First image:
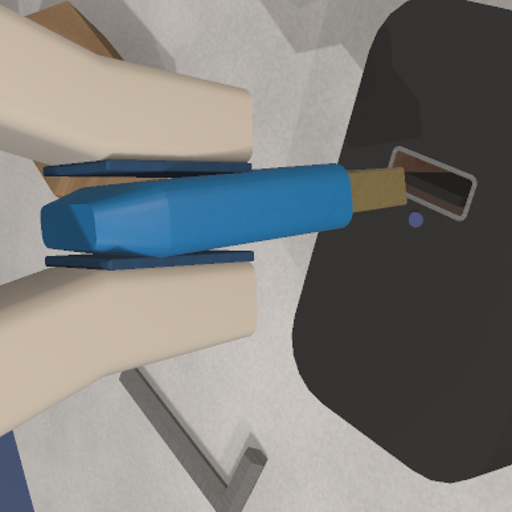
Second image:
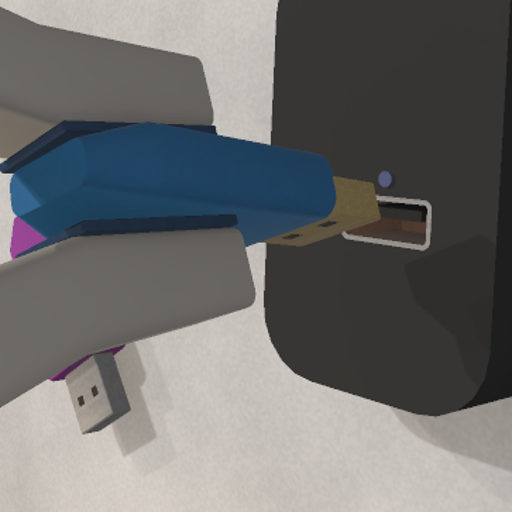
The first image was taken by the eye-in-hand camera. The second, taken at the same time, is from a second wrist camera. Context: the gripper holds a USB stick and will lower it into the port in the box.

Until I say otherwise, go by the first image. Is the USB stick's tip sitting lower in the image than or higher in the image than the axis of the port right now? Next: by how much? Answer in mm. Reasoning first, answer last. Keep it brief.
Tip at [369, 187], port at [428, 182]
Gap along the axis ≈ 10.3 mm
Pushed straight in, it lands at [420, 187]
Its miss has a component of 5.1 px down in the image
Scale that way ≈ 7.67 px/mm
Offset = 5.1 / 7.67 = 0.7 mm
Answer: Lower, 0.7 mm

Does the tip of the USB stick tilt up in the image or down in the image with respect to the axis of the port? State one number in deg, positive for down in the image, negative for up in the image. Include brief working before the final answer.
Tip at [369, 187]
30 mm back along its center line: [170, 213]
If it were straight, that would be at [182, 186]
The difference has a component of 27.0 px down in the image
At about 9.53 px/mm, that's 27.0 / 9.53 = 2.8 mm
Its tail end leans asin(2.8 / 30) = 5° that way, so its tip points up in the image
Answer: -5

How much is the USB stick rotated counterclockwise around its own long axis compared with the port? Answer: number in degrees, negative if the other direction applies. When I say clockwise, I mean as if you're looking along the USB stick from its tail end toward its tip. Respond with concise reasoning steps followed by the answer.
Across its tip, its midline runs from [367, 169] to [371, 205]
Matched to the port, that would run from [373, 170] to [365, 204]
So it's rolled about 22° counterclockwise
Answer: +22

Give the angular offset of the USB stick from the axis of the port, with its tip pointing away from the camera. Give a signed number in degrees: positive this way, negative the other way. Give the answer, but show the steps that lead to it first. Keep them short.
Tip at [369, 187]
30 mm back along its center line: [170, 213]
If it were straight, that would be at [182, 186]
The difference has a component of 13.4 px away from the camera
At about 5.94 px/mm, that's 13.4 / 5.94 = 2.3 mm
Its tail end leans asin(2.3 / 30) = 4° that way, so its tip points towards the camera
Answer: -4

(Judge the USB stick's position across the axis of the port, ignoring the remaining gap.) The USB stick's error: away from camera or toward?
Away from the camera.

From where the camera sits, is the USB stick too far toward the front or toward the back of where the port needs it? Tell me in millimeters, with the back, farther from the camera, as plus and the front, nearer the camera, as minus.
+1.2 mm

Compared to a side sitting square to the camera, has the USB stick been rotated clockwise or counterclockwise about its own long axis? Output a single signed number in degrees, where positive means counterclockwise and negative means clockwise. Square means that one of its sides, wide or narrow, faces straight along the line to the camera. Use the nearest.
-4
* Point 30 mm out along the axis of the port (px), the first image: [262, 181]
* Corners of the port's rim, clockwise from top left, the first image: [397, 149], [473, 180], [461, 217], [387, 183]
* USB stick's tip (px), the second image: [336, 215]
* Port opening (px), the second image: [384, 220]
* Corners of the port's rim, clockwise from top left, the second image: [347, 197], [427, 205], [425, 245], [345, 234]
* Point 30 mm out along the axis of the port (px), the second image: [208, 229]
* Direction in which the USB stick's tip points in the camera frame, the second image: [0.76, 0.11, 0.64]
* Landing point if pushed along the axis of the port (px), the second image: [391, 213]

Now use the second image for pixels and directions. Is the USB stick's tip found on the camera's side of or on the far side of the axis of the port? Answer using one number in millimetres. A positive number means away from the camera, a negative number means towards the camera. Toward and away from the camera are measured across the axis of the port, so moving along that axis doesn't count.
-1.1
